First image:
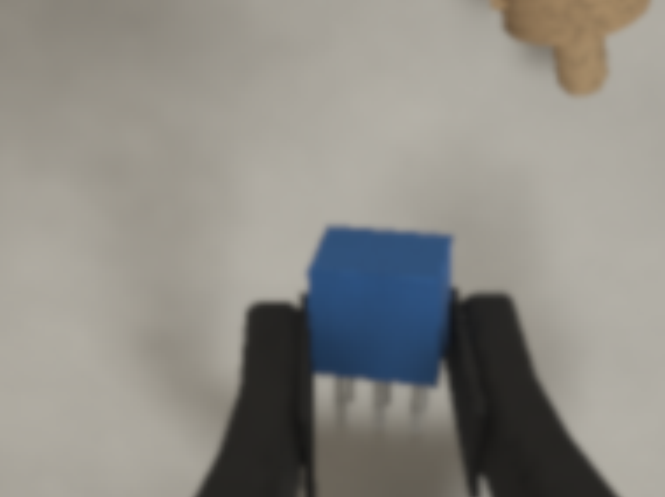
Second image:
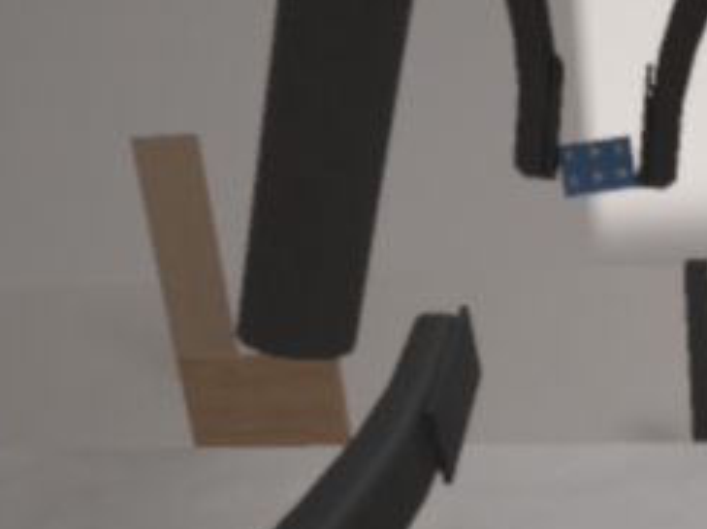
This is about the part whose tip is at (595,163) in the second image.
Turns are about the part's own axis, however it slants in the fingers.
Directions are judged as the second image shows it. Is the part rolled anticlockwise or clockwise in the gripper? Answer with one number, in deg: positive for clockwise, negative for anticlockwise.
-13
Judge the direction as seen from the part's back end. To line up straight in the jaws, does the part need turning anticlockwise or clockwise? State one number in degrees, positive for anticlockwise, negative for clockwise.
13
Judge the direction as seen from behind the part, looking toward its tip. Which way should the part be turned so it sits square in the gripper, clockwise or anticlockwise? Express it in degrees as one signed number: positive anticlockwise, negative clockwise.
13
